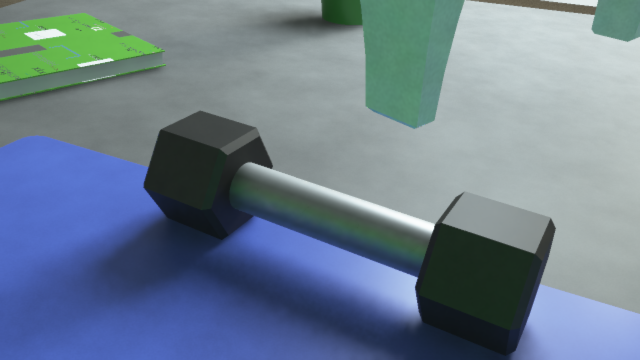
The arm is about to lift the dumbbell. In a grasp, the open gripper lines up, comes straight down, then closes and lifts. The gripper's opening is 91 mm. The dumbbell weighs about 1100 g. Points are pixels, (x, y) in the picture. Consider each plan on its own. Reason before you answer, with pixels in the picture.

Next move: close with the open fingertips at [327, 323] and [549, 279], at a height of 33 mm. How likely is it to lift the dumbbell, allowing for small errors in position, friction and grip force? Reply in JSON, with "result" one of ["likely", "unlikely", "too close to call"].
Way in: a finger hits the dumbbell at [550, 242].
Answer: {"result": "unlikely"}

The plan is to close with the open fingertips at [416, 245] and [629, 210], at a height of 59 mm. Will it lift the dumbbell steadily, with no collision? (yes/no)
Way in: clear.
Between the pads: nothing. They close 9 mm short of it.
Answer: no
